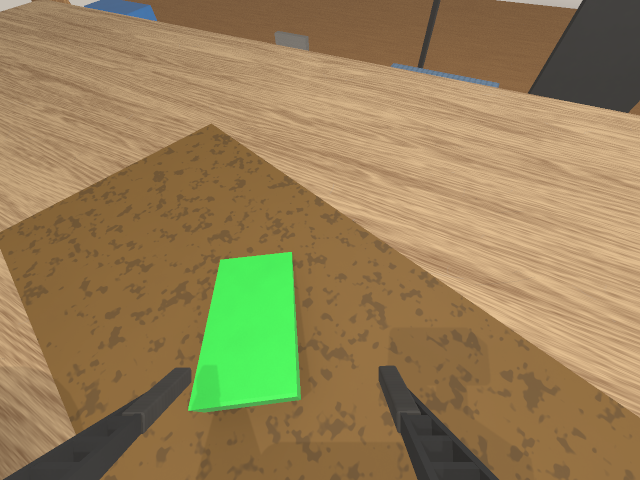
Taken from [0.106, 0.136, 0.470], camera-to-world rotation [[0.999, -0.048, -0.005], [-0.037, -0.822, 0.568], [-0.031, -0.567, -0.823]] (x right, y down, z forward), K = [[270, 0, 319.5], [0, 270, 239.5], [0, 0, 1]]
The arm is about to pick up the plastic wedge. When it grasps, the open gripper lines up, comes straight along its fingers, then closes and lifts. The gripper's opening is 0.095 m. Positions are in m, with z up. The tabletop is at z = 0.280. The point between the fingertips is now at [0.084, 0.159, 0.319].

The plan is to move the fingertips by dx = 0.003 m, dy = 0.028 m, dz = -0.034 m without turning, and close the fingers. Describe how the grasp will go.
A finger hits the plastic wedge on the way in.

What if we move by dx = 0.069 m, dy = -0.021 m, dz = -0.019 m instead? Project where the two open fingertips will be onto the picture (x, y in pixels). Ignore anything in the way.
[329, 418] and [512, 417]

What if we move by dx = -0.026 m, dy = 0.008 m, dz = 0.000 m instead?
[145, 361] and [325, 359]
